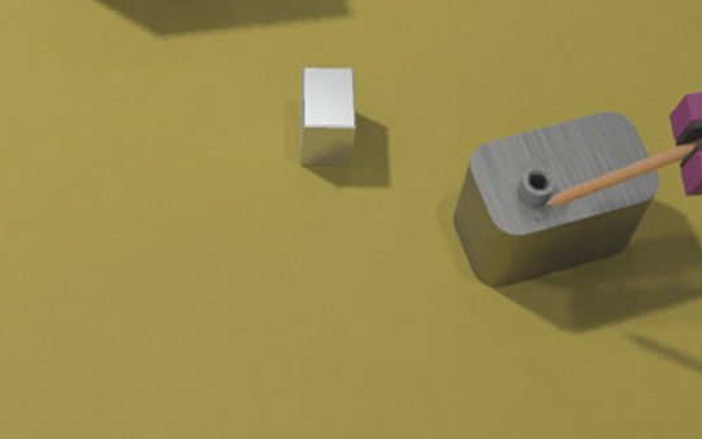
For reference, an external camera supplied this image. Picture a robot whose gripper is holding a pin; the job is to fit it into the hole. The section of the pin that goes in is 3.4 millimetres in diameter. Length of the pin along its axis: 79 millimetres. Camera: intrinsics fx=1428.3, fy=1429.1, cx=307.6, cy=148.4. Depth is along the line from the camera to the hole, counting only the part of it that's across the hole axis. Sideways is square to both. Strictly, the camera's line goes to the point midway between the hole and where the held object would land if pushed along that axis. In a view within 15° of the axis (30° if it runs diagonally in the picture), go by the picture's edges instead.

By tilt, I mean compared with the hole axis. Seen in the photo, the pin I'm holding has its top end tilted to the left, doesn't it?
No

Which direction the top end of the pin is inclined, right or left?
It is inclined to the right.

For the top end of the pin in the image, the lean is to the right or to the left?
right

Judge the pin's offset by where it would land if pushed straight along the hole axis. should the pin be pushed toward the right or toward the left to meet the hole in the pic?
toward the left

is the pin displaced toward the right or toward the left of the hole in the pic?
toward the right

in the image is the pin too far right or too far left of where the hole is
too far right

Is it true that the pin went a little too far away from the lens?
No
